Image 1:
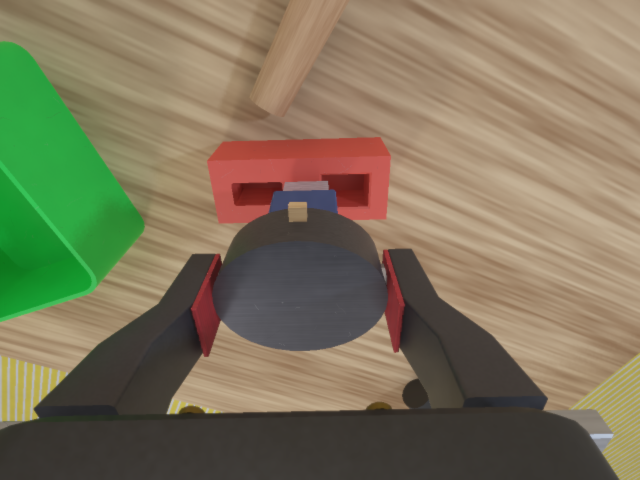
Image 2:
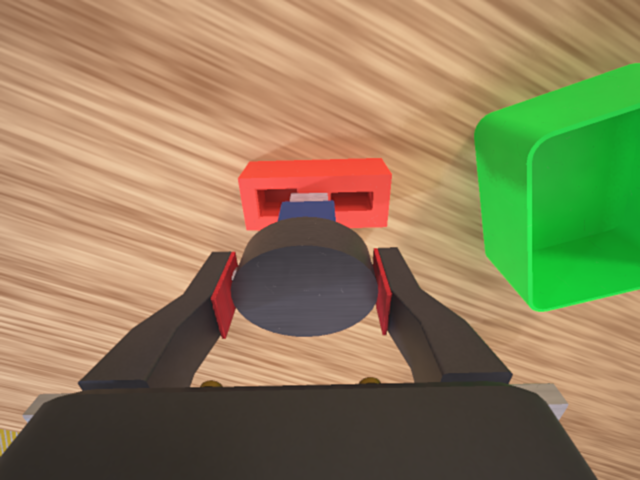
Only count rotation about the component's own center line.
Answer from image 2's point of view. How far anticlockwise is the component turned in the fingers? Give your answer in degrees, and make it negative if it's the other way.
0
